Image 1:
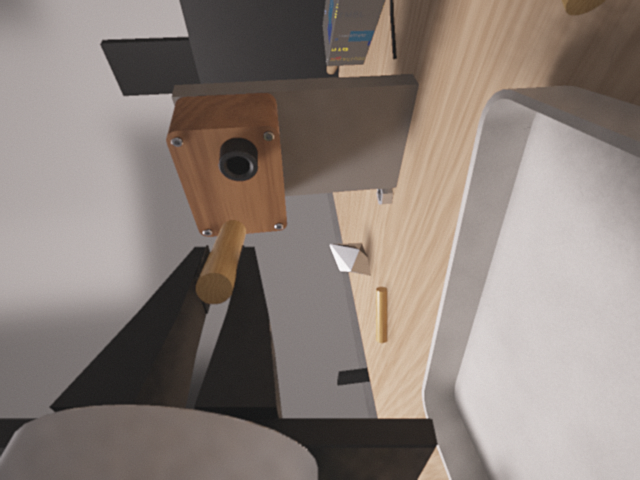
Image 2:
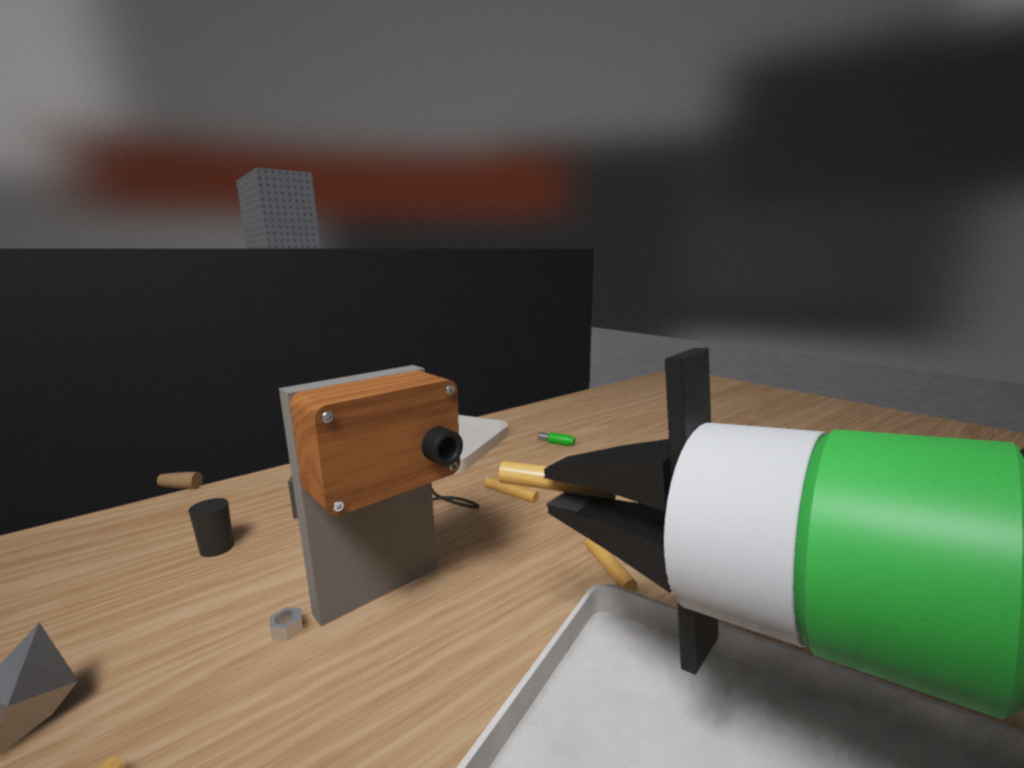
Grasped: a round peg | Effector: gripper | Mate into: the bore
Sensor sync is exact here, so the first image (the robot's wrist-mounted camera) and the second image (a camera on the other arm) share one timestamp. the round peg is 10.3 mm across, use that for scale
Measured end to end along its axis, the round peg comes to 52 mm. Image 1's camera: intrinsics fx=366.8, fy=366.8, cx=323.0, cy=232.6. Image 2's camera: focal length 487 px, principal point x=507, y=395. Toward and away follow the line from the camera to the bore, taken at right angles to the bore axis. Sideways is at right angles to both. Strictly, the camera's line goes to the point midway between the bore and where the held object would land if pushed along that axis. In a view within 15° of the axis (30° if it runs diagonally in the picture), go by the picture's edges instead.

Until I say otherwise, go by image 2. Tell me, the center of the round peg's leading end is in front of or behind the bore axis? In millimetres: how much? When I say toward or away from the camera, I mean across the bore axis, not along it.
0.7 mm in front
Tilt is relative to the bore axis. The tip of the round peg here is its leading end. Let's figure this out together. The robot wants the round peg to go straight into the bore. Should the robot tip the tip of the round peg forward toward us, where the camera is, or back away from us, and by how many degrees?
Back away from us, 25 degrees.
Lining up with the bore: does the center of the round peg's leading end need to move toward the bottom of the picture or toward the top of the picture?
down
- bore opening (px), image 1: x=238, y=167
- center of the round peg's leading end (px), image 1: x=233, y=231
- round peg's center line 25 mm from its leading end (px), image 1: x=226, y=253
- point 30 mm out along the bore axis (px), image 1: x=237, y=209
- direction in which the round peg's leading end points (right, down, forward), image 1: [-0.12, -0.32, 0.94]
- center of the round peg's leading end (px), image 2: x=502, y=472
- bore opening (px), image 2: x=448, y=449
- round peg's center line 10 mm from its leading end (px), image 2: x=523, y=474
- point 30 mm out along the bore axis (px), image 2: x=484, y=466
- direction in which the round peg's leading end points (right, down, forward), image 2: [-0.95, -0.08, 0.31]
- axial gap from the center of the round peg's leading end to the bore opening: 43.1 mm
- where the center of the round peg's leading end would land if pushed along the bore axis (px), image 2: x=448, y=446
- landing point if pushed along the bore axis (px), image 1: x=236, y=167
